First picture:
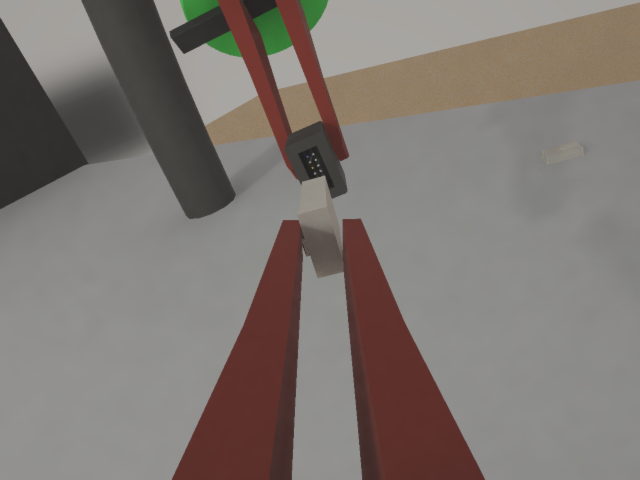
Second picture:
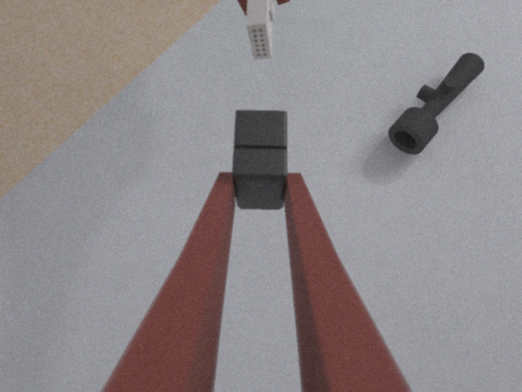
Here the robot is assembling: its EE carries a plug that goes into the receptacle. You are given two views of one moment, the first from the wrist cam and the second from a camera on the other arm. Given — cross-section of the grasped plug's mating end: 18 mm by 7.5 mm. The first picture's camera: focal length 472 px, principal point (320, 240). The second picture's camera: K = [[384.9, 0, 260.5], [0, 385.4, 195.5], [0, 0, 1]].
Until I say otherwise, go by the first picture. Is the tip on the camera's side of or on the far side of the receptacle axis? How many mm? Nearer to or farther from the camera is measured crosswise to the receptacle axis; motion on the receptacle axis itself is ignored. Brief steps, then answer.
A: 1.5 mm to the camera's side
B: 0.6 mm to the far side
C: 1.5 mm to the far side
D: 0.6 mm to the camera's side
The first picture: tip at (321, 204), receptacle at (316, 170)
The second picture: tip at (259, 43), receptacle at (261, 133)
Let g be the gap along the axis, d the offset away from the first picture's camera, and s the offset to the right in the first picture
s ≈ 1.5 mm
In the first picture it looks 10.8 mm out along the axis: 0.28 g + 0.96 d - 0.01 s = 10.8
In the second picture it looks 34.6 mm out along the axis: 0.85 g - 0.48 d - 0.22 s = 34.6
Solving: g = 40.7 mm, d = -0.6 mm
So: D
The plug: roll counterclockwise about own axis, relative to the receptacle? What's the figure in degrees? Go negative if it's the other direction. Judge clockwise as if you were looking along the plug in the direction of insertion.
-8
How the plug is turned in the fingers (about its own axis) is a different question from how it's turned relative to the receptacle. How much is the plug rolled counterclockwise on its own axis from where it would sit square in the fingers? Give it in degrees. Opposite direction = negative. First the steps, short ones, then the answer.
Across its tip, its midline runs from (309, 207) to (332, 201)
Square in the fingers, that would run from (309, 204) to (332, 204)
So it's rolled about 15° counterclockwise
So: +15
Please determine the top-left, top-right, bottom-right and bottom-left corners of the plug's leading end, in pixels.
(301, 181), (324, 175), (339, 226), (317, 232)
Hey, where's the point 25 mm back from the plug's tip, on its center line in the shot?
(321, 236)
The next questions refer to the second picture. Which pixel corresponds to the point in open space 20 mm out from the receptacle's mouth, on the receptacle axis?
(262, 86)
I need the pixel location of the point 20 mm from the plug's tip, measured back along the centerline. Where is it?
(260, 5)
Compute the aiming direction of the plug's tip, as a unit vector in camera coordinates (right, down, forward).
[-0.02, 0.92, -0.39]
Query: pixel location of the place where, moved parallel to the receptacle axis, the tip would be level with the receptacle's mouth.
(256, 132)
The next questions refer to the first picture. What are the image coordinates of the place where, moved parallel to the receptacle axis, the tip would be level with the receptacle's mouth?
(320, 168)
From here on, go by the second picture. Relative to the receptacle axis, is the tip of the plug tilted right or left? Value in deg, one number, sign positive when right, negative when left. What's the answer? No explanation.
0
